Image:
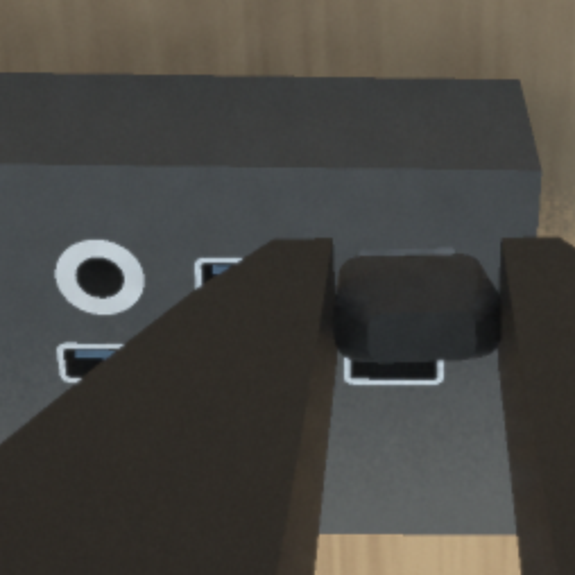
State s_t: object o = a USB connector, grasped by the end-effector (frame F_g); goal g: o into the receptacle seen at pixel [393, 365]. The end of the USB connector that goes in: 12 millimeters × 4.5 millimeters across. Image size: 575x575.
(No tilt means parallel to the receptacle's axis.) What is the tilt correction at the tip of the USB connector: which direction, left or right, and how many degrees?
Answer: Right, 2.4°
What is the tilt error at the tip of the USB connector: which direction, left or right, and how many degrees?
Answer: Left, 2.4°
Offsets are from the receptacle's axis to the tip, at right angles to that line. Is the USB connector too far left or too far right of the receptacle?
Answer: right
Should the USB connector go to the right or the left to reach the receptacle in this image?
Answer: The left
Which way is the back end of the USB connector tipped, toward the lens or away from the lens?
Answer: Toward the lens
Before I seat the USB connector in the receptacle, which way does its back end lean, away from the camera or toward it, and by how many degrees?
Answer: Toward the camera, by 21.8 degrees.
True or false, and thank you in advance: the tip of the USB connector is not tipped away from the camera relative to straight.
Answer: False
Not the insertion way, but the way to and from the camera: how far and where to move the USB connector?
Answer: 23.7 mm farther from the camera
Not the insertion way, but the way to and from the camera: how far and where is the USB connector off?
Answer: 23.7 mm too close to the camera
